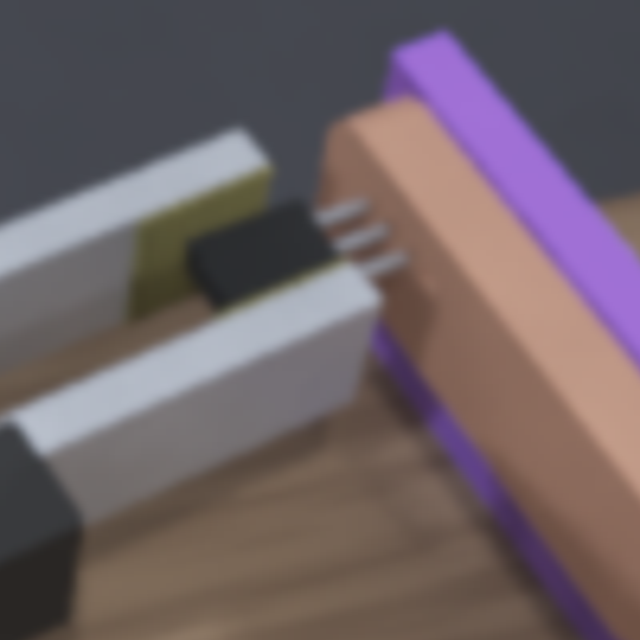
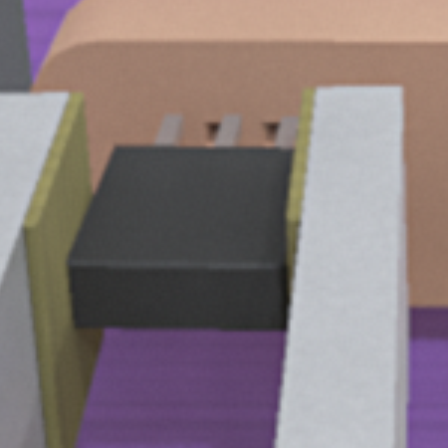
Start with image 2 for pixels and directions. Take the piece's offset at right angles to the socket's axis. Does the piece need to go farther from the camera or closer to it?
Farther from the camera, by 1 mm.
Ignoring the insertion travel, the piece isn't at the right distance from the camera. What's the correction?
Move it farther from the camera.
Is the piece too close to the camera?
Yes.
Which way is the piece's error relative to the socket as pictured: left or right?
Left
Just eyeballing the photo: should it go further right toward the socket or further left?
It should go further right.
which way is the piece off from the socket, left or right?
left
